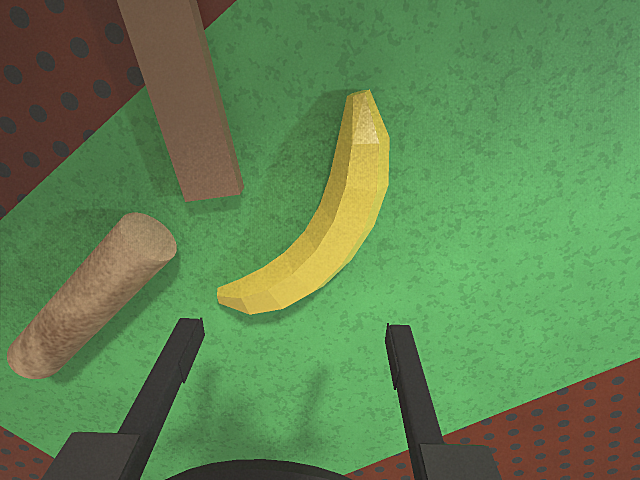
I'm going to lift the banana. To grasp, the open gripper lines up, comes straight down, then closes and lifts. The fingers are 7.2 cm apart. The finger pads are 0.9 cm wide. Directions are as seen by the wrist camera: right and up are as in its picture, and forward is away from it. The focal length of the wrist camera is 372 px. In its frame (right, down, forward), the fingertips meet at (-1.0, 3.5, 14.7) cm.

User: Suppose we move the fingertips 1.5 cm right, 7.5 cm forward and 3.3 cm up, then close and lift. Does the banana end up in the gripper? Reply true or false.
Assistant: true

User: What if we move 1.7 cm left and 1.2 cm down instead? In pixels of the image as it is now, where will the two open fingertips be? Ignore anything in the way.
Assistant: (160, 356) and (342, 361)
